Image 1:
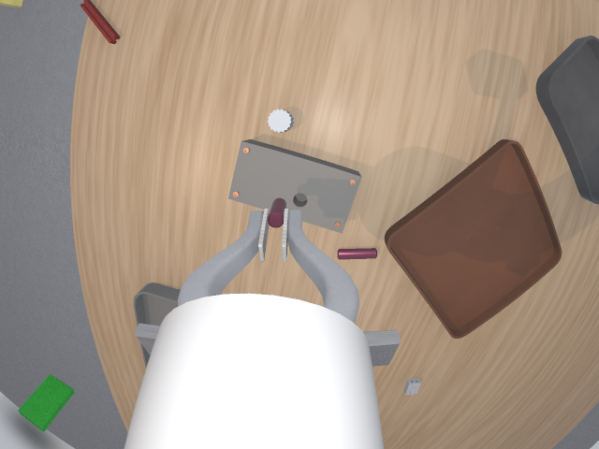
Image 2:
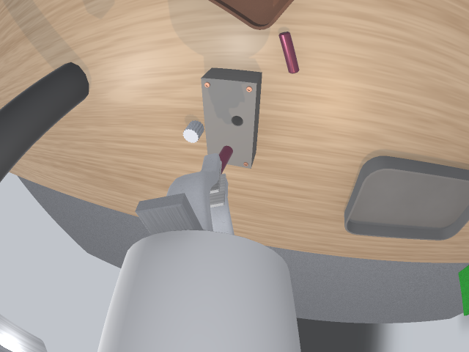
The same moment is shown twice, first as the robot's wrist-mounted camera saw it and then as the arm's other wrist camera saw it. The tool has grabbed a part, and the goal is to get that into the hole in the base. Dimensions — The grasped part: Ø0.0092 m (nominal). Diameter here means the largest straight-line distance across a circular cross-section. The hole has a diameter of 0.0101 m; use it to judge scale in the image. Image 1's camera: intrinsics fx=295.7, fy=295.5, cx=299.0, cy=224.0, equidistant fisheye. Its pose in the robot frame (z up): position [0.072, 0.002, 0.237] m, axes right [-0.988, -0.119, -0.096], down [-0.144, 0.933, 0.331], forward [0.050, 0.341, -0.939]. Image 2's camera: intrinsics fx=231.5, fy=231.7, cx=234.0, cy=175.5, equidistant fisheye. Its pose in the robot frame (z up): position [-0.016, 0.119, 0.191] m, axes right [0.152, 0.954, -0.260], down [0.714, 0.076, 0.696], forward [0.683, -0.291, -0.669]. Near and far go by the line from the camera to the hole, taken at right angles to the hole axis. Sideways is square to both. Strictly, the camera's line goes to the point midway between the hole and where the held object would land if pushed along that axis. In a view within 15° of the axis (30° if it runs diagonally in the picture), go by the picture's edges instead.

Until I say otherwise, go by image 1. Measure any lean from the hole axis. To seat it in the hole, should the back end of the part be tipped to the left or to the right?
left

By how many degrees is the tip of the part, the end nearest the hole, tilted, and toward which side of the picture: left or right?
5° to the left

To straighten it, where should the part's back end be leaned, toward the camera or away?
It should be leaned away from the camera.

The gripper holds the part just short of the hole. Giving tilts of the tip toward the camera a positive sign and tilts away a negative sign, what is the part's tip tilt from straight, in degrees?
-3°

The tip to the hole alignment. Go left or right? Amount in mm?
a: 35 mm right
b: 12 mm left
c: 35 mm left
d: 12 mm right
d
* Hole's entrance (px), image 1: [300, 200]
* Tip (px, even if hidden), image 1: [279, 204]
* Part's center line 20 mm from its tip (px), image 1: [277, 213]
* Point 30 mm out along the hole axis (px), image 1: [295, 212]
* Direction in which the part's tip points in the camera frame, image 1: [0.00, -0.33, 0.94]
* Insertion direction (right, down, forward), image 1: [0.10, -0.33, 0.94]
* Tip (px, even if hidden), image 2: [228, 149]
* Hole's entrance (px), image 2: [237, 121]
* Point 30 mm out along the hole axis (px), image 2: [227, 141]
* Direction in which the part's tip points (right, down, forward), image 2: [0.29, -0.62, 0.73]
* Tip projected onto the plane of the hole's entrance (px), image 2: [236, 132]
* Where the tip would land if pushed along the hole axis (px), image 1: [285, 195]
